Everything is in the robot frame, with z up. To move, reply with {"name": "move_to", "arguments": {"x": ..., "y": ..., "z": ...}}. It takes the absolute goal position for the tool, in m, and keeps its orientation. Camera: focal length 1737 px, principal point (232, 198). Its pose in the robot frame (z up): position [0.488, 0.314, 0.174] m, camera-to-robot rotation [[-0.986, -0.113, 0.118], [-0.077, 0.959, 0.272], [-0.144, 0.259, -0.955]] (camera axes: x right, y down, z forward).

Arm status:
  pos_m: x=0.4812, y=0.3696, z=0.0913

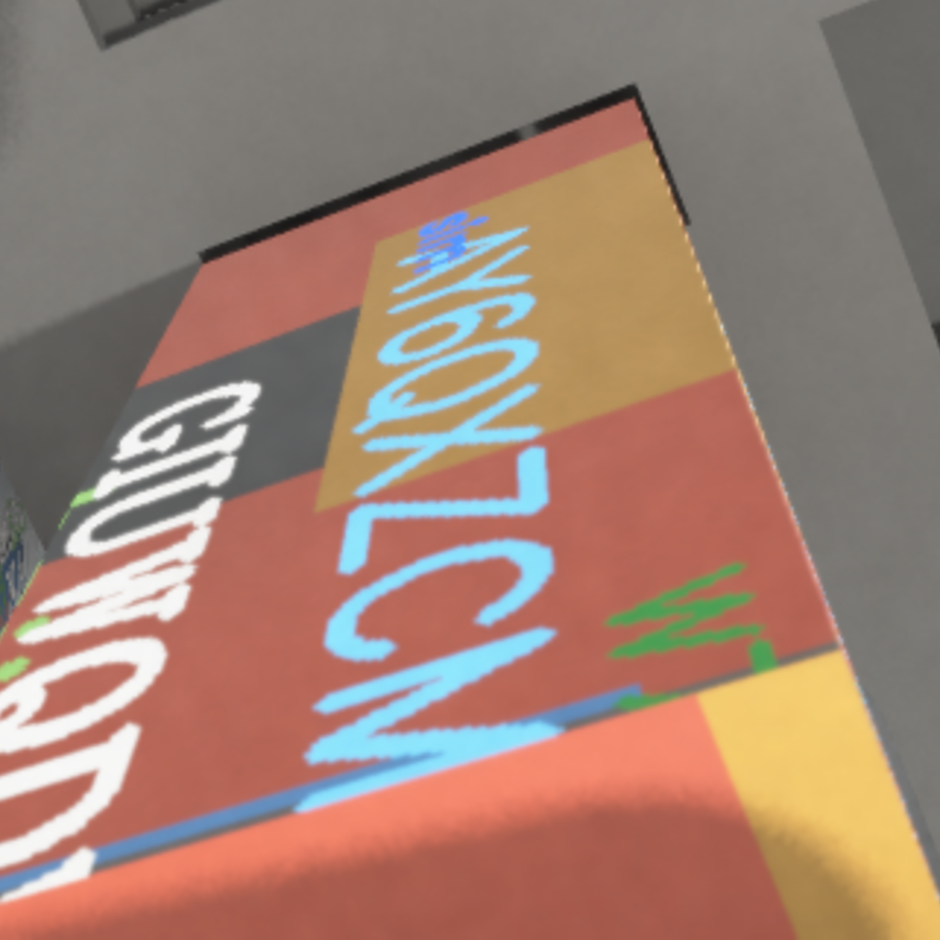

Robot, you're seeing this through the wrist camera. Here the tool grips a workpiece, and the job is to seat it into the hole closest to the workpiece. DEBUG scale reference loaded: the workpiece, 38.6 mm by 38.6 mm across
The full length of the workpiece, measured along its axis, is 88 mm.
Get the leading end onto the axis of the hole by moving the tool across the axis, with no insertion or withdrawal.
{"name": "move_to", "arguments": {"x": 0.4812, "y": 0.3695, "z": 0.0913}}
